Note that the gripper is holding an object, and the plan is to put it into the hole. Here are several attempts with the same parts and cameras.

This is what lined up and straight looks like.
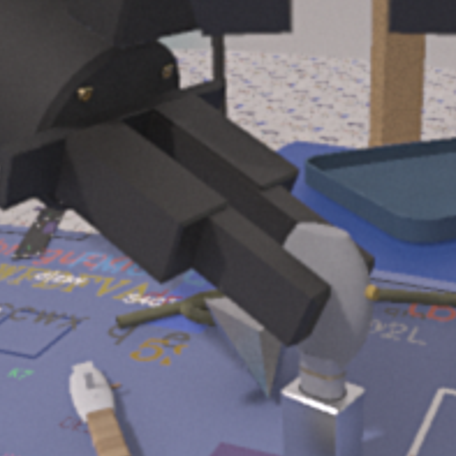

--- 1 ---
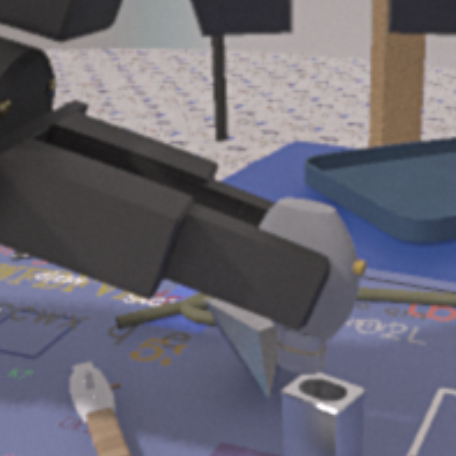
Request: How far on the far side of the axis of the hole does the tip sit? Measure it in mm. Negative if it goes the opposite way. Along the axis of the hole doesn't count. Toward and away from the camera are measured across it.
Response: 1

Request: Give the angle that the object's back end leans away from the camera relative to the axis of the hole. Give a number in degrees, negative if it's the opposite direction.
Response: -4

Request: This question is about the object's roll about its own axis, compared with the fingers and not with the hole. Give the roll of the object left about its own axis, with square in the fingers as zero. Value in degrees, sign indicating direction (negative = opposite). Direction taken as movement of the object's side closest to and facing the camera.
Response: 20

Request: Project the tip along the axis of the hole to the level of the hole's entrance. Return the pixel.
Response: (301, 388)

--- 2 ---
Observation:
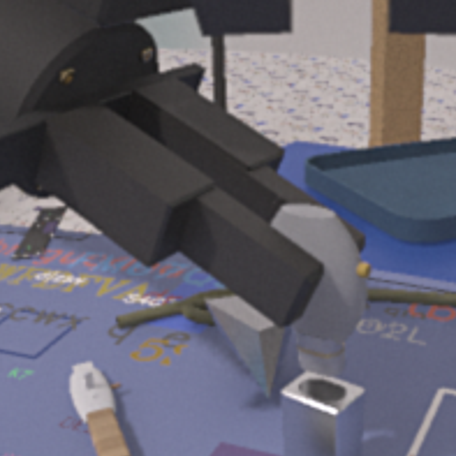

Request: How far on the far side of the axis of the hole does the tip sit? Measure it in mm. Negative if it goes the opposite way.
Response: 3

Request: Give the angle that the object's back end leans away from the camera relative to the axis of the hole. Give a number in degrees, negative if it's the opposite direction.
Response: -5

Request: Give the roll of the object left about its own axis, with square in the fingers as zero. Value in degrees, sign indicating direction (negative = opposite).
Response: 0

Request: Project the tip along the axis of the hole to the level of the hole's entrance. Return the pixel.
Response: (322, 384)

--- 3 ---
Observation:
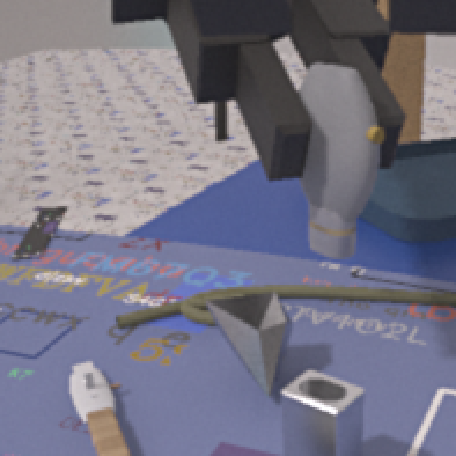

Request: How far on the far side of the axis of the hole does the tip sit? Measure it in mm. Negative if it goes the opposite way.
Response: 4

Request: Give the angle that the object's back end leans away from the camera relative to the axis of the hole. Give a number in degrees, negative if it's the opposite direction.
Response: 0

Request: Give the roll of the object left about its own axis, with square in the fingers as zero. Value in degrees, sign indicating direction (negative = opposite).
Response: -20

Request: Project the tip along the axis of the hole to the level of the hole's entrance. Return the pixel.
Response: (331, 382)

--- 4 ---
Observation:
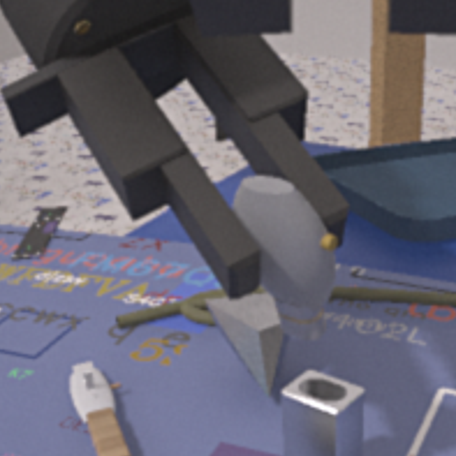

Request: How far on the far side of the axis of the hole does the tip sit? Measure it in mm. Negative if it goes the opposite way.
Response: 6

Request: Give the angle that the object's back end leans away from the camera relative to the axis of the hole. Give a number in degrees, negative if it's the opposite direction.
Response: -15

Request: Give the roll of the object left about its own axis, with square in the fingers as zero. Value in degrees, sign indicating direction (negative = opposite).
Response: -26

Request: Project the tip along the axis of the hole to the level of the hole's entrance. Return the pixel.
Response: (305, 379)

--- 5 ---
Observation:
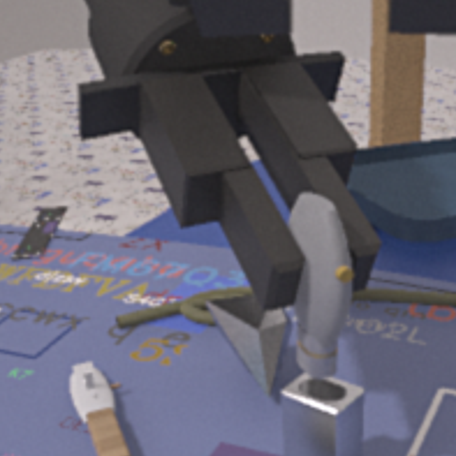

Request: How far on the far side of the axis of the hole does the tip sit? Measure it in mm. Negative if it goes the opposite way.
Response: -1

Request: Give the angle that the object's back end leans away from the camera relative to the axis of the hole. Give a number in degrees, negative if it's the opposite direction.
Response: 0

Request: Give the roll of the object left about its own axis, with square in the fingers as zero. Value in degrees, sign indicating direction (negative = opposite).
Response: 0

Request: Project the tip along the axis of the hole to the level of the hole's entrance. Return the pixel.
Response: (317, 391)

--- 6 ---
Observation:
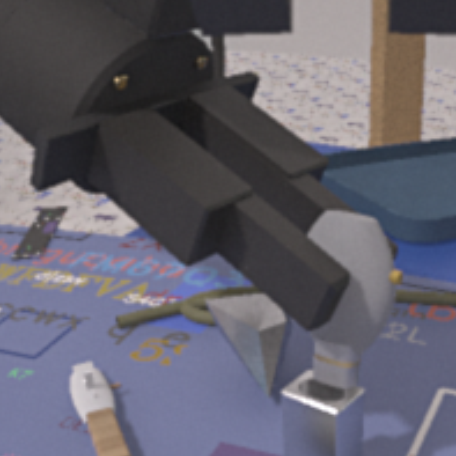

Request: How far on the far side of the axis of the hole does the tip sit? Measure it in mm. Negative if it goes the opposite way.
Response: 4

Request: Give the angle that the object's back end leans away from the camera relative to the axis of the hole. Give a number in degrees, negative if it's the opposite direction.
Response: 8

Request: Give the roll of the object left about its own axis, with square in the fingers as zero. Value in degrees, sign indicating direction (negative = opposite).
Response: -7

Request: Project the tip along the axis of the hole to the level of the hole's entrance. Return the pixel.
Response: (335, 382)

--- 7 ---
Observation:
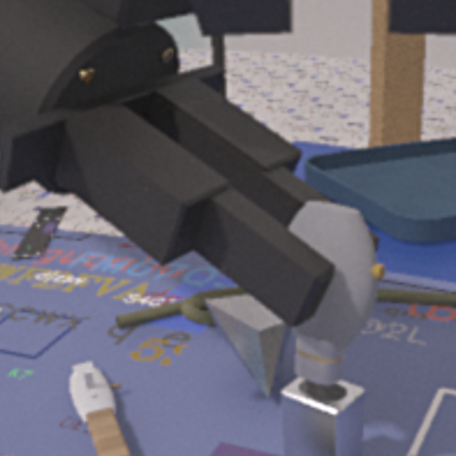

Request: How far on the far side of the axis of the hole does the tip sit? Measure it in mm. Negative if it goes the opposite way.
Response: -1

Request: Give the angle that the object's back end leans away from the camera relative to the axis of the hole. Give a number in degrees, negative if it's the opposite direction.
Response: 7

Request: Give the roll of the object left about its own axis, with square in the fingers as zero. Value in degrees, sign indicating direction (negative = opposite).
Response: 0

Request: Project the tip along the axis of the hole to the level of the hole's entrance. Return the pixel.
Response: (317, 392)
